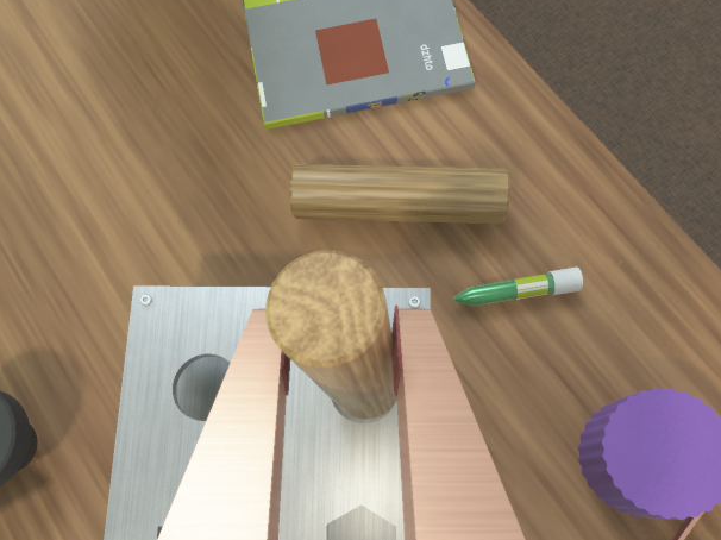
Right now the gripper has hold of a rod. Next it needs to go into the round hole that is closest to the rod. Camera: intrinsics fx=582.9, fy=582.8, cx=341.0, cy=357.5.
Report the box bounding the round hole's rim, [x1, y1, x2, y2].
[330, 357, 397, 423]
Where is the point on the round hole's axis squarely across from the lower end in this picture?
(363, 385)
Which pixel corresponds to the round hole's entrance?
(363, 389)
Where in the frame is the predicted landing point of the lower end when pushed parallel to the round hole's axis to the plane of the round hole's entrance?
(366, 389)
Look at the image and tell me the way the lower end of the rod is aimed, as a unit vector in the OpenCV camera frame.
[0.13, 0.21, 0.97]
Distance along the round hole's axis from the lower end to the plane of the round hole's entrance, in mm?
Unclear when looking along the axis: about 4 to 25 mm. A side view would help.
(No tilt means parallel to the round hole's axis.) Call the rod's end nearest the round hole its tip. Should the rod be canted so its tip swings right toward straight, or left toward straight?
Left
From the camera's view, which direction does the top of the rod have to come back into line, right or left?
Right
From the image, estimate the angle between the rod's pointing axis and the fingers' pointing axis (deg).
68
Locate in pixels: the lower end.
(366, 385)
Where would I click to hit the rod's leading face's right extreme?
(397, 384)
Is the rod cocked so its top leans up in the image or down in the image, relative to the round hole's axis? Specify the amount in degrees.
1° down
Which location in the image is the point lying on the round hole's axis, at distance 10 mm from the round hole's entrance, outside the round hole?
(363, 384)
